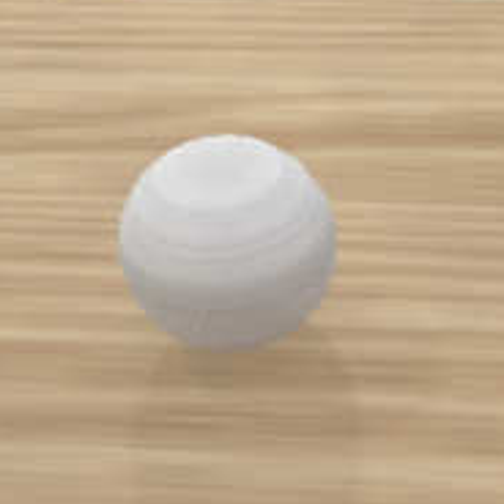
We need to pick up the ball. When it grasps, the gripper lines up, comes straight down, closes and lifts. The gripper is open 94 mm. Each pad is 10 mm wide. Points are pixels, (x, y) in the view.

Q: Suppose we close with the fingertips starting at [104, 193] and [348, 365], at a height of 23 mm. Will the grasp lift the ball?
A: Yes.
